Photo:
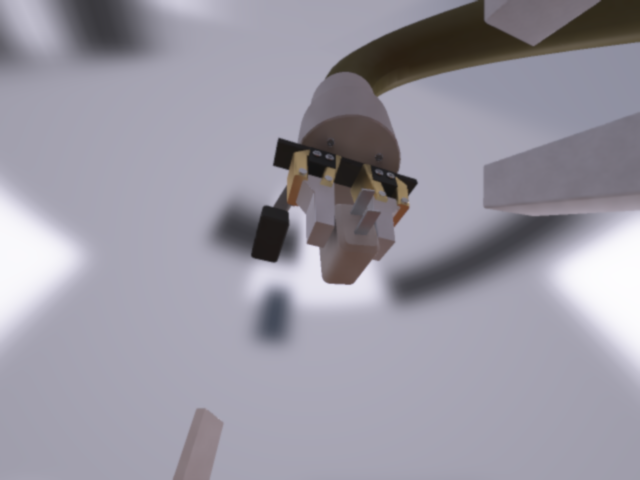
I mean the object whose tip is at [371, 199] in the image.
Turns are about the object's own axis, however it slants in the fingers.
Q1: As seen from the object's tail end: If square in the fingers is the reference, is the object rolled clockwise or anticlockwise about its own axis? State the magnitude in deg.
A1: Clockwise, 8°
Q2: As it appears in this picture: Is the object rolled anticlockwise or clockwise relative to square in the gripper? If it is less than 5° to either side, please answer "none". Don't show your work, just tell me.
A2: Anticlockwise
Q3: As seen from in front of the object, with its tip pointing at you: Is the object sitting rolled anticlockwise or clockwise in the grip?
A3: Anticlockwise
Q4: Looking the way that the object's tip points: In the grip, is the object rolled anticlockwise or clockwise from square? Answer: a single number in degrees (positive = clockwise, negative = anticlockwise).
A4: +8
